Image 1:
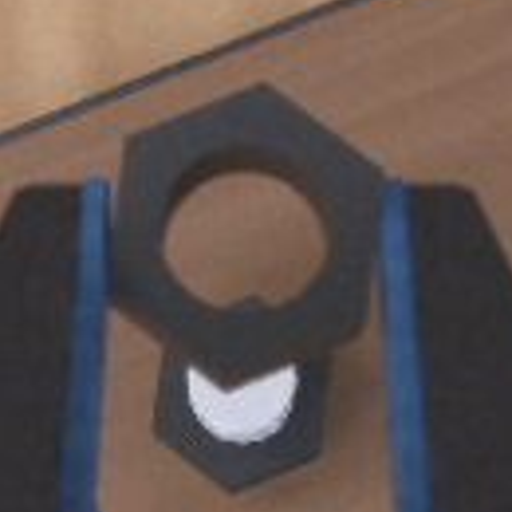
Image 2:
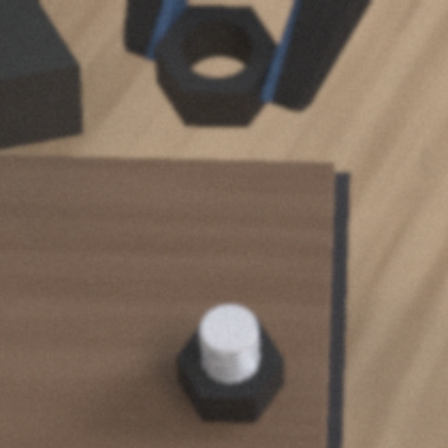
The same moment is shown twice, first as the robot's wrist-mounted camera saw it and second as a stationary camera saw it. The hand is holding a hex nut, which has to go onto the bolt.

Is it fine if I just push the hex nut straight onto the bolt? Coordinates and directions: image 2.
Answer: Yes. It's lined up and straight, so guide it straight on.
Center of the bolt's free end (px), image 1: (242, 378)
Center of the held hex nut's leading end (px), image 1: (244, 252)
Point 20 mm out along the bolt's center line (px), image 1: (243, 338)
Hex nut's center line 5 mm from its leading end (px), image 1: (244, 234)
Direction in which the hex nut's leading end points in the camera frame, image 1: [0.00, 0.25, 0.97]
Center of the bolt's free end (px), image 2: (228, 328)
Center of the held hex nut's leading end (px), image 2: (219, 85)
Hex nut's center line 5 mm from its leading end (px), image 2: (217, 58)
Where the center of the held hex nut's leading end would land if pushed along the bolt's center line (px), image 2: (228, 327)
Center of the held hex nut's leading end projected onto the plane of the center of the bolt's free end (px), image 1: (242, 378)
